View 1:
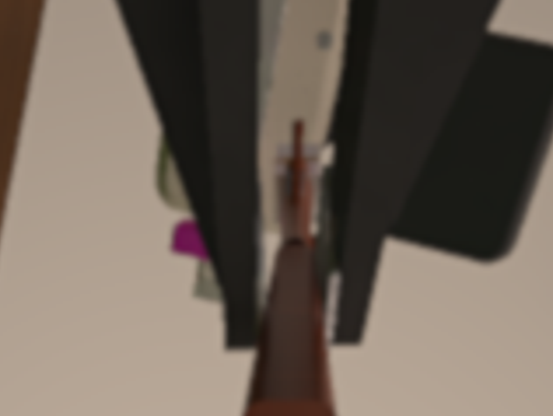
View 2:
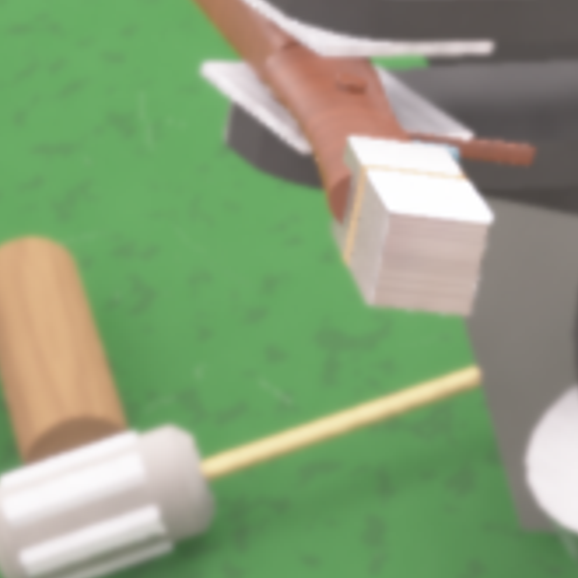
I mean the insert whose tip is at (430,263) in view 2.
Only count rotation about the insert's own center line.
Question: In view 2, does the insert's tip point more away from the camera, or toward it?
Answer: Toward
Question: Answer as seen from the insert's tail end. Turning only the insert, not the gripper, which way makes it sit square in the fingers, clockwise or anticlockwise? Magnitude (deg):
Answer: 0°
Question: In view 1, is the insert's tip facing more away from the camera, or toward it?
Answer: Away
